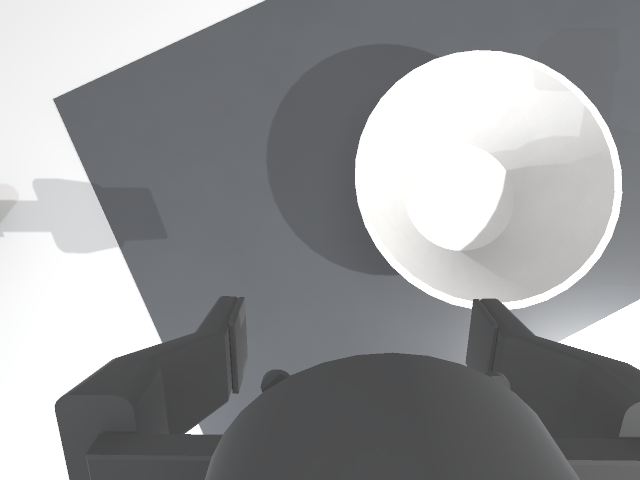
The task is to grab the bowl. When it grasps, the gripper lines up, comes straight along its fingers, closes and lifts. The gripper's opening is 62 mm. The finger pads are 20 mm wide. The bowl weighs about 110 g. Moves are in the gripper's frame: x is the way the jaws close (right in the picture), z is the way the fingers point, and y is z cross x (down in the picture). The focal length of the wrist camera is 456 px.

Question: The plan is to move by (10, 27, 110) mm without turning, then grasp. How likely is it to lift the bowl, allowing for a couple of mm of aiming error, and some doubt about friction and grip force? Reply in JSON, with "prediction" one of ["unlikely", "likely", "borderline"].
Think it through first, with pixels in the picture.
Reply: Open fingertips: (301, 271) and (419, 272)
Their height above the table: 17 mm
Way in: a finger hits the bowl at (450, 301).
Answer: {"prediction": "unlikely"}

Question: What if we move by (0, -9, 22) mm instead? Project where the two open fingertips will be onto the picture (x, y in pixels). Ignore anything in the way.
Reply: (256, 271) and (451, 272)

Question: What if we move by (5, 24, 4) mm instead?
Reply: (270, 393) and (473, 395)

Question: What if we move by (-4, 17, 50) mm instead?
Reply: (258, 305) and (415, 307)
